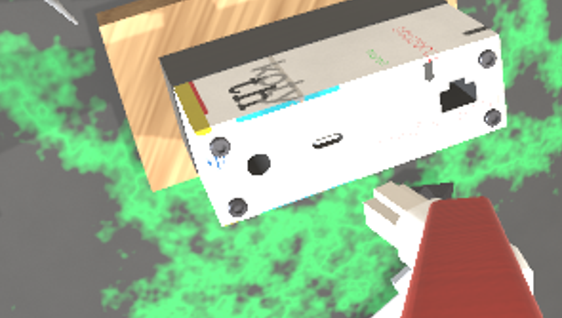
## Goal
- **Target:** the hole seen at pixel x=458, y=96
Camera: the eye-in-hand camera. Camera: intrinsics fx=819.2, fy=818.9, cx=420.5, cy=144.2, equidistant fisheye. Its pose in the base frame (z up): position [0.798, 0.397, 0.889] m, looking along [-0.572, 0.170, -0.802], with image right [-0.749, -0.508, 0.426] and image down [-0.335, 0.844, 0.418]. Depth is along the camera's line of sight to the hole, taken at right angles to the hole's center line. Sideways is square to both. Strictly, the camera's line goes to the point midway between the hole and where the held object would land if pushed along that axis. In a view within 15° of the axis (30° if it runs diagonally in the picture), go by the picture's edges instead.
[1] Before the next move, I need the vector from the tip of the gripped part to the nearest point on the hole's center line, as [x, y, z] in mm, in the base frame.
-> [-28.1, -26.9, 0.0]

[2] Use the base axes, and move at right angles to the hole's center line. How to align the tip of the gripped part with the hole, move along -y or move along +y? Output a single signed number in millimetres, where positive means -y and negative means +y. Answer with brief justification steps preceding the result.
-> Move down in the image ≈ -33.7 mm, along [0.28, 0.96, 0.00]
Move farther from the camera ≈ 19.4 mm, along [-0.96, 0.28, 0.00]
y: -33.7 × 0.96 + 19.4 × 0.28 = -26.9 mm
Final answer: 26.9

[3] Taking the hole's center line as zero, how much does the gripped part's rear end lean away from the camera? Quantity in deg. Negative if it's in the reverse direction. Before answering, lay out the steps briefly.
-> Tip at (384, 204)
10 mm back along its center line: (408, 220)
If it were straight, that would be at (401, 224)
The difference has a component of 2.6 px farther from the camera
At about 3.33 px/mm, that's 2.6 / 3.33 = 0.8 mm
Its rear end leans asin(0.8 / 10) = 5° that way, so its tip points closer to the camera
Final answer: 5

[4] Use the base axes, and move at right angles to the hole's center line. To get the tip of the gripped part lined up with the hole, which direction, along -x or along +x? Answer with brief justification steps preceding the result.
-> Move down in the image ≈ -33.7 mm, along [0.28, 0.96, 0.00]
Move farther from the camera ≈ 19.4 mm, along [-0.96, 0.28, 0.00]
x: -33.7 × 0.28 + 19.4 × -0.96 = -28.1 mm
Final answer: -x

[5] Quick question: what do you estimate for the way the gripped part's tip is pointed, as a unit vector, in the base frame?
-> [0.12, 0.14, -0.98]

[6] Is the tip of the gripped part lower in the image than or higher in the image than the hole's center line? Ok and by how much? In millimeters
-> lower, 33.7 mm

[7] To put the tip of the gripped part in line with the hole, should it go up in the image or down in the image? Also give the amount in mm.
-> up, 33.7 mm

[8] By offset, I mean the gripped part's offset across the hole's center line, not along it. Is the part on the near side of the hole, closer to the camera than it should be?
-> Yes
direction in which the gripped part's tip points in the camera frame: [-0.58, -0.33, 0.74]
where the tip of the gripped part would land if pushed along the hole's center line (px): (334, 142)
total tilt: 11°
